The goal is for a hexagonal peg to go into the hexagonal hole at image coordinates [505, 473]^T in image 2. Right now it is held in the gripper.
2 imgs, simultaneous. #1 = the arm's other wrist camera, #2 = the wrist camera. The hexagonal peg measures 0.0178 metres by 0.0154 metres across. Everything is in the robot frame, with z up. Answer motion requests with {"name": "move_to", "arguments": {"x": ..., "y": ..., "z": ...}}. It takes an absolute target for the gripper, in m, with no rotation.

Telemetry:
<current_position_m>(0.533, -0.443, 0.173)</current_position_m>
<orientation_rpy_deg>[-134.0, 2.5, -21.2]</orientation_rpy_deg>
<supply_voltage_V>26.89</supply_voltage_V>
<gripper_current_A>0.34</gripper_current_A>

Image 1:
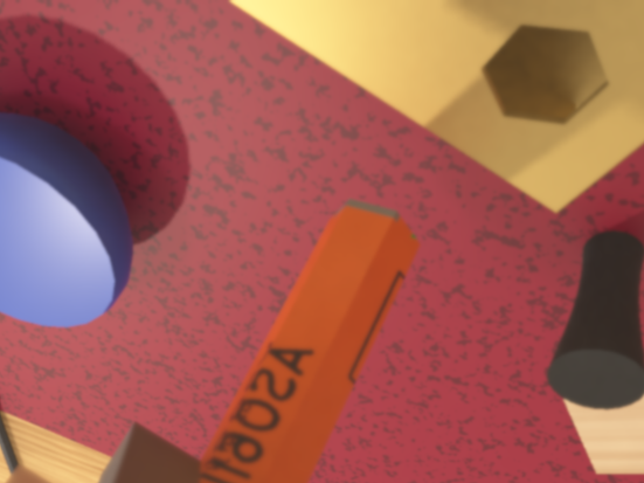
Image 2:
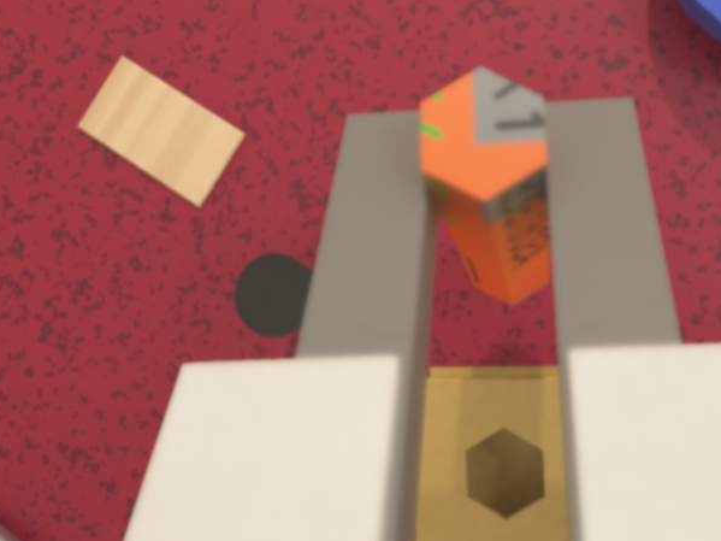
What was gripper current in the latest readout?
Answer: 0.34 A
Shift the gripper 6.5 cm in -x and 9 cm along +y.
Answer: {"name": "move_to", "arguments": {"x": 0.468, "y": -0.353, "z": 0.173}}
